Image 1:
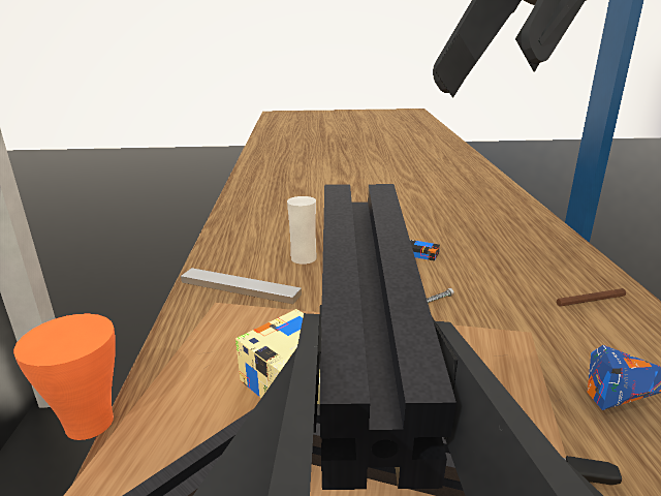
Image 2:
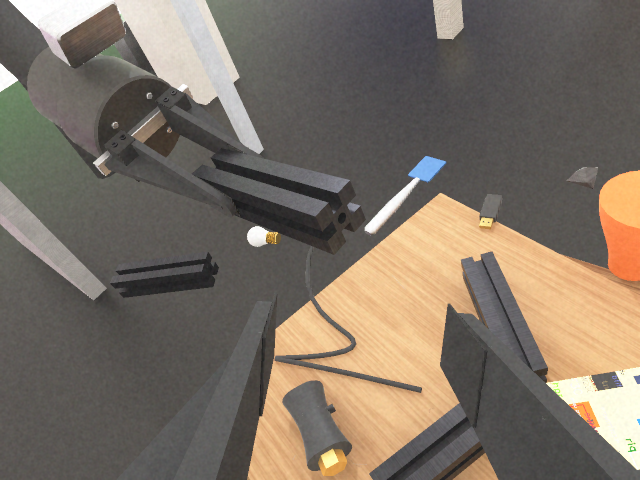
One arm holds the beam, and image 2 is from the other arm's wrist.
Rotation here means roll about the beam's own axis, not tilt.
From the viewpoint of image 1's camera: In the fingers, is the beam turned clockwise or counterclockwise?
Counterclockwise
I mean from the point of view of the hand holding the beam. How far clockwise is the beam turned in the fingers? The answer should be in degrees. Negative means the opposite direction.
-4
